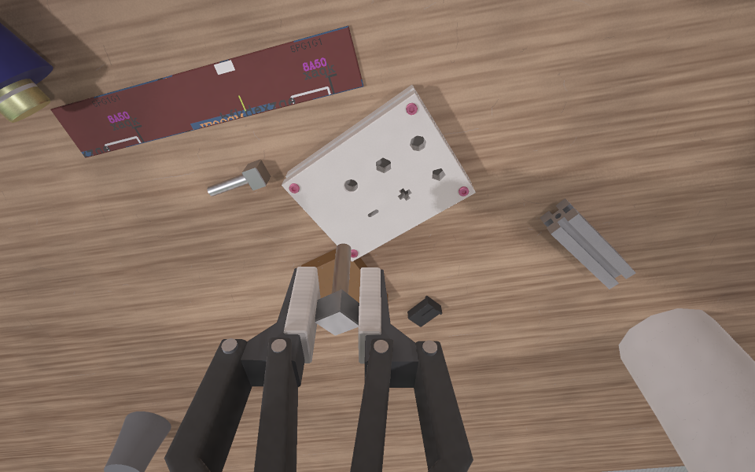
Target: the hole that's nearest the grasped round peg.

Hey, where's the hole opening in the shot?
[351, 186]
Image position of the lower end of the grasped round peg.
[343, 248]
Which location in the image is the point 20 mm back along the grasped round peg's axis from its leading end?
[340, 285]
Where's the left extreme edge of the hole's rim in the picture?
[344, 185]
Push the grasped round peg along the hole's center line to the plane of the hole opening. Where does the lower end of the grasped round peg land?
[352, 182]
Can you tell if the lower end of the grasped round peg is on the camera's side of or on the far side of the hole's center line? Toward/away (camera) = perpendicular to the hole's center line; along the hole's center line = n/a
camera's side
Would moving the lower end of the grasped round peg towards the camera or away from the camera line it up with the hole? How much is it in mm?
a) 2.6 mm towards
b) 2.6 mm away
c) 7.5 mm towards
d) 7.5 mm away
b
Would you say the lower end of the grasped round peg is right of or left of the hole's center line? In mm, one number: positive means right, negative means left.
0.3
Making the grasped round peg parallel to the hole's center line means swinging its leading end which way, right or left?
right
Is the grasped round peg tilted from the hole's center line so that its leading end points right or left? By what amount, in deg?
2° left
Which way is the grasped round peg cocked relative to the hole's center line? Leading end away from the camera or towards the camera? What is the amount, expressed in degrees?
11° towards
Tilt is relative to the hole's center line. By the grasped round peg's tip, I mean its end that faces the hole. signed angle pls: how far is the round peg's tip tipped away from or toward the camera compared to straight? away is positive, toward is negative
-11°
